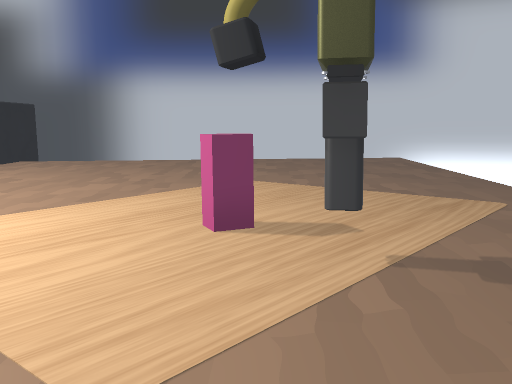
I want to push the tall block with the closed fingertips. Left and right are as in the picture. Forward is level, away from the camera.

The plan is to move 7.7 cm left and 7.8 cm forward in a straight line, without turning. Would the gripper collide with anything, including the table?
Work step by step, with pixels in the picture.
Path of the gripper's tip: (343, 207) to (226, 191)
Height above the table: 3.1 cm to 3.1 cm
After 8.2 cm, a finger hits the tall block at (239, 134).
Answer: Yes.
